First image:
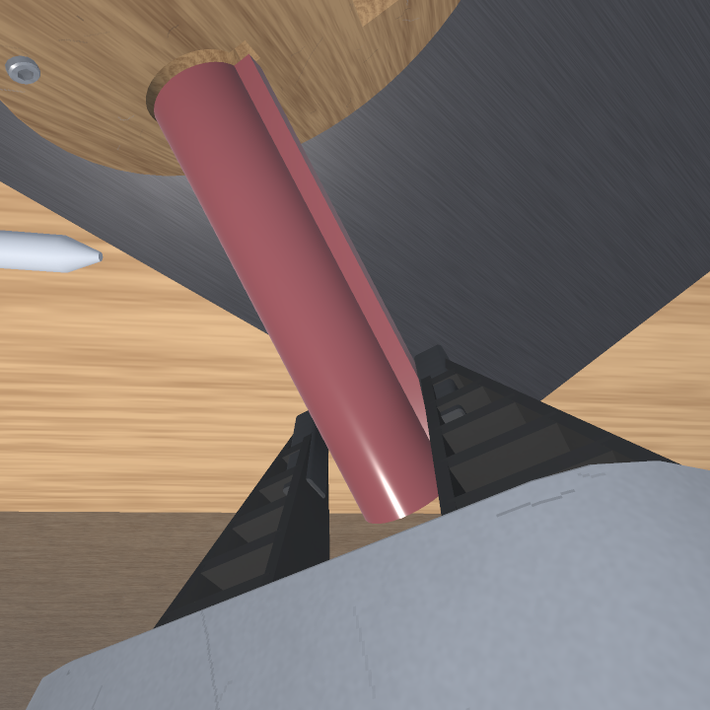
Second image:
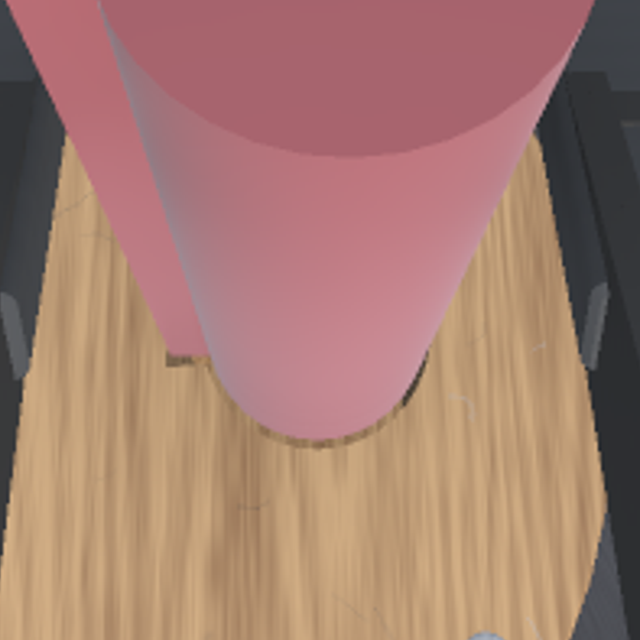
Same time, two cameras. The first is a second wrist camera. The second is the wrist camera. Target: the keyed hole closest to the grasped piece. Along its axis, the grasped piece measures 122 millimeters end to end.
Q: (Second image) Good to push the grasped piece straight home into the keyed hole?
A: Yes. It's lined up and straight, so guide it straight in.
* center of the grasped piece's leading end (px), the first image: [203, 101]
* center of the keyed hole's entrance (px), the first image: [198, 92]
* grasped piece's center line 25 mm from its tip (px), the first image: [245, 182]
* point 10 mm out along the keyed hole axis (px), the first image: [215, 125]
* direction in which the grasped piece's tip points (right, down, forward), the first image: [-0.46, -0.89, 0.00]
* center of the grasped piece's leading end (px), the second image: [316, 324]
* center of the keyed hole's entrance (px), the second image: [316, 328]
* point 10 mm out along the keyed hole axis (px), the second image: [317, 313]
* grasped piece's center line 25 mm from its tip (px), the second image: [319, 283]
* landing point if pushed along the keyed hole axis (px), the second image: [316, 328]
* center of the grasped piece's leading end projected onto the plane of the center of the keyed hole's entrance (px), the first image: [198, 92]
